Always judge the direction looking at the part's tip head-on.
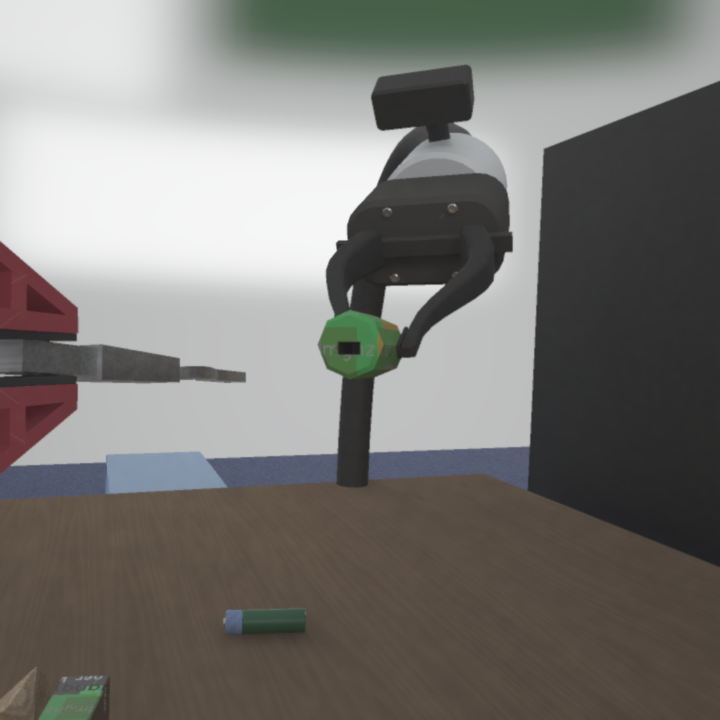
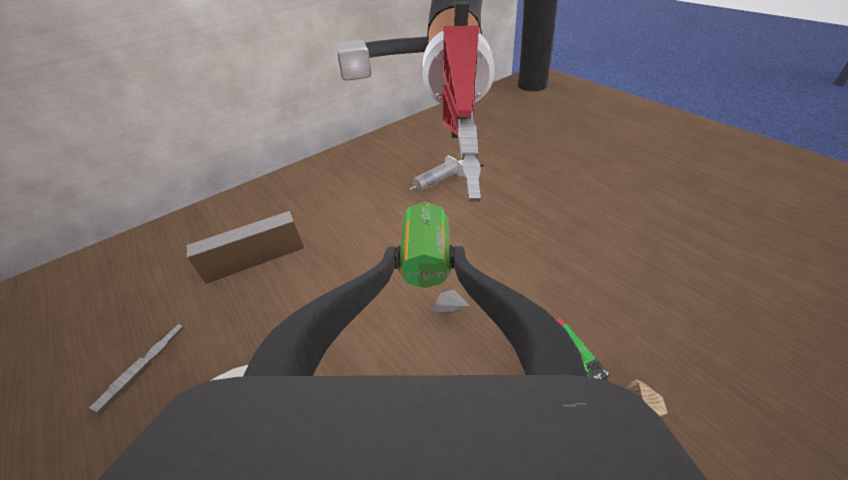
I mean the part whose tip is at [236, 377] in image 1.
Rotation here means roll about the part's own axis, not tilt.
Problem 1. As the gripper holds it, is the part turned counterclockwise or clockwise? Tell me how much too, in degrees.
Clockwise, 2°
